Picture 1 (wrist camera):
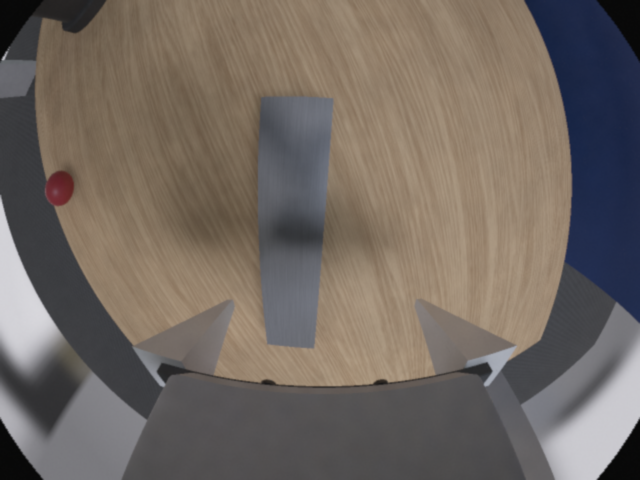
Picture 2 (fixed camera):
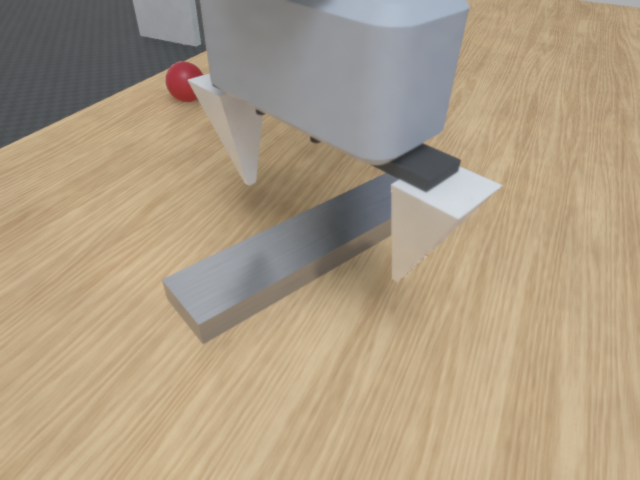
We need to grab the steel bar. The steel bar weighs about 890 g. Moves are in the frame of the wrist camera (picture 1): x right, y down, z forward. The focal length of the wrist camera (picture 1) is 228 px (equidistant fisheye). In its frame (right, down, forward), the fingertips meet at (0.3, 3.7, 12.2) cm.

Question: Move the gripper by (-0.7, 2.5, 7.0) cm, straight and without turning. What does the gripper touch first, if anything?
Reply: The table

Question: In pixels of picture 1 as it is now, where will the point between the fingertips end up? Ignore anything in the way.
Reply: (314, 310)
